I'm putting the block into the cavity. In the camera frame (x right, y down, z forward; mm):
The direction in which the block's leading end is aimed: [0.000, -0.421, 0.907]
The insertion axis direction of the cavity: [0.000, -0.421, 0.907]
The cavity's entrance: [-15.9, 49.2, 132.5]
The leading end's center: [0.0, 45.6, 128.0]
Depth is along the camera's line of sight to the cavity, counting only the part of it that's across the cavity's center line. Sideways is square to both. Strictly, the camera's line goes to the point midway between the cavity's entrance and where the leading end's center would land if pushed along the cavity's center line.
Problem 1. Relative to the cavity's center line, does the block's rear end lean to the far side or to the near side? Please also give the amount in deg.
0°
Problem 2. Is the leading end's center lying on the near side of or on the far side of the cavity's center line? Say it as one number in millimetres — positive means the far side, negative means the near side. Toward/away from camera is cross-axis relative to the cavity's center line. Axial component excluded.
-6.4
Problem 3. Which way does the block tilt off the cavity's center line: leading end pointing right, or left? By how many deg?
0°
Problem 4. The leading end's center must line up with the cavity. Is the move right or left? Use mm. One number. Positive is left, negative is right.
15.4
